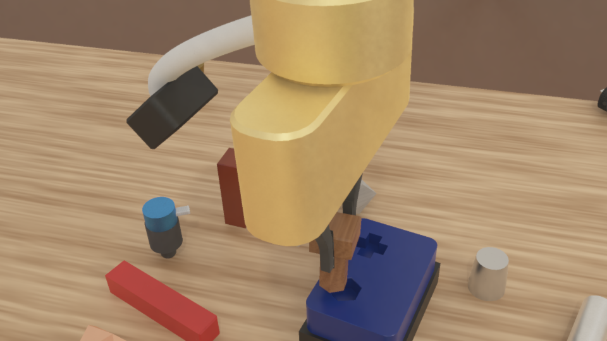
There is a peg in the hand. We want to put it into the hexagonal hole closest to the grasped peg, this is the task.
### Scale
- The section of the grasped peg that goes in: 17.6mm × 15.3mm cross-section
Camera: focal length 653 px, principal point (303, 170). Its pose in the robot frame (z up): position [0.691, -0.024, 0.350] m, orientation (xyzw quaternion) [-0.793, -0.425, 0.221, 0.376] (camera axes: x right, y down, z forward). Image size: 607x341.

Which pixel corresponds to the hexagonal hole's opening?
(344, 289)

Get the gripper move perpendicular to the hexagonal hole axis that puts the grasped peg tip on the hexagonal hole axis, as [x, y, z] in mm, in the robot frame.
[3.4, 6.5, 0.0]

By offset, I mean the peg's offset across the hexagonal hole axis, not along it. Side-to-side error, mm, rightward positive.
-7.3 mm

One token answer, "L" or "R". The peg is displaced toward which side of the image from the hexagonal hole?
L

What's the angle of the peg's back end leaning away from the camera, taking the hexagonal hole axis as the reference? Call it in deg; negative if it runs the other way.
5

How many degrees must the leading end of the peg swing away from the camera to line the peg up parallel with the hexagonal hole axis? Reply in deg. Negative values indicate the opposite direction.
5

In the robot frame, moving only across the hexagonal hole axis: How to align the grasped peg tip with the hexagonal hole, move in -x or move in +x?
+x

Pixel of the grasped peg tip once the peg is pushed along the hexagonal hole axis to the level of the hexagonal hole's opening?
(333, 290)

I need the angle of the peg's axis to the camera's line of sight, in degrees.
47 degrees

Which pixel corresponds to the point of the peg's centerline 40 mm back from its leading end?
(335, 232)

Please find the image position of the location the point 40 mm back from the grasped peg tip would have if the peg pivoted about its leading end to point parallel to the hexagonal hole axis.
(332, 236)

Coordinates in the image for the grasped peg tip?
(333, 283)

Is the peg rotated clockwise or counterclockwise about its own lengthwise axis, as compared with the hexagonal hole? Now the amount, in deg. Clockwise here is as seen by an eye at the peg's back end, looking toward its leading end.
counterclockwise, 10 degrees

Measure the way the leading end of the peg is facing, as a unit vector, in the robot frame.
[0.05, -0.08, -1.00]
